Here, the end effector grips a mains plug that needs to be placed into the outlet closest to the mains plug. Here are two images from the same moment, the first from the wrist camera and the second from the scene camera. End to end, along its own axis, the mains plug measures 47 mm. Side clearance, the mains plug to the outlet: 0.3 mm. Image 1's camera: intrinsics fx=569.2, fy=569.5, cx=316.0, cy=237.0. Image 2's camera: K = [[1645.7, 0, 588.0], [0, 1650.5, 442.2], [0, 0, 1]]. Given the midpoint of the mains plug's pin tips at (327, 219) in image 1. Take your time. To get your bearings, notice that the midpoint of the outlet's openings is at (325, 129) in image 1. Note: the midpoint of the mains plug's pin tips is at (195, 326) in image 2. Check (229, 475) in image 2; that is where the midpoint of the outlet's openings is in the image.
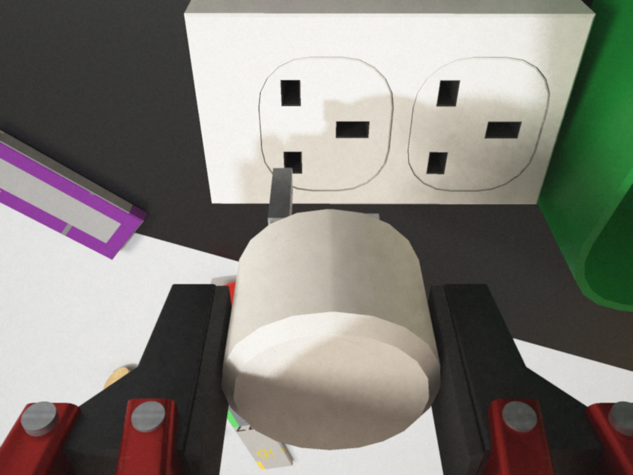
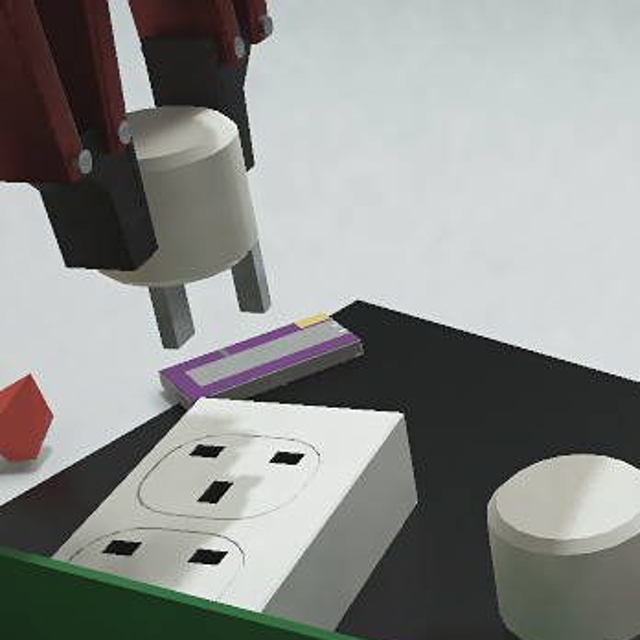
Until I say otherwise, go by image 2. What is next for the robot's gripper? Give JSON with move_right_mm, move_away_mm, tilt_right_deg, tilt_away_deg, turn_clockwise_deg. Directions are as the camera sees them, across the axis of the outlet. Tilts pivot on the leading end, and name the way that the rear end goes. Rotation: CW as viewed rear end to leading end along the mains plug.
{"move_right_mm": 0.0, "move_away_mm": 0.0, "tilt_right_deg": 0, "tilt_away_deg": 0, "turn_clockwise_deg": 0}
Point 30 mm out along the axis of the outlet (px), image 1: (326, 192)
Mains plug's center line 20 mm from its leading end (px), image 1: (328, 281)
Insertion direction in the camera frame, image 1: [0.00, -0.64, 0.76]
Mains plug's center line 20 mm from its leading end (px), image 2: (176, 247)
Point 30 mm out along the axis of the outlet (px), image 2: (204, 366)
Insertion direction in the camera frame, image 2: [0.08, 0.85, 0.52]
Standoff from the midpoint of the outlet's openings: 41 mm
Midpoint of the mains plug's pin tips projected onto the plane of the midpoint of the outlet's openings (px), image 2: (229, 475)
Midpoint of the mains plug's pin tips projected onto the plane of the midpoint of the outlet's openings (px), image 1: (325, 129)
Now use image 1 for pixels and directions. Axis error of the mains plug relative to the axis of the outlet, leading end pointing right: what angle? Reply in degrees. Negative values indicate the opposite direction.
0
